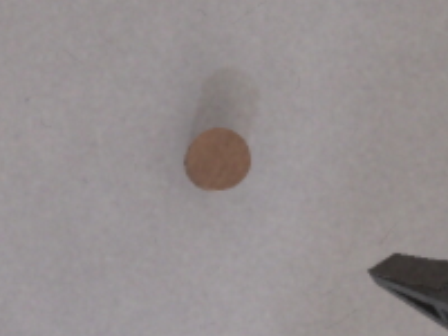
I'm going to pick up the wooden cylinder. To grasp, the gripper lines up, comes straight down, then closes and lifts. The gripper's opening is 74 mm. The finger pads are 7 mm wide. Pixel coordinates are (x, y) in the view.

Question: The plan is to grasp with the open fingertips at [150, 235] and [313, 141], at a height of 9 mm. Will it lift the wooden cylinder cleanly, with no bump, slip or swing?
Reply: No.
